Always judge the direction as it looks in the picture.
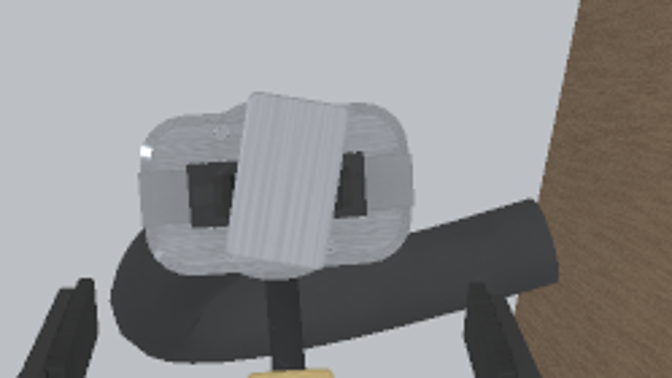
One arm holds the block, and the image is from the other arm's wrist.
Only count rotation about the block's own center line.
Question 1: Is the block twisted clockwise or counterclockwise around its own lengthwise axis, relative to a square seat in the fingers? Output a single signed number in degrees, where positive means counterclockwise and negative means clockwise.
-13
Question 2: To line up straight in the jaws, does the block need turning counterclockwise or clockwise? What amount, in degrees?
13° counterclockwise
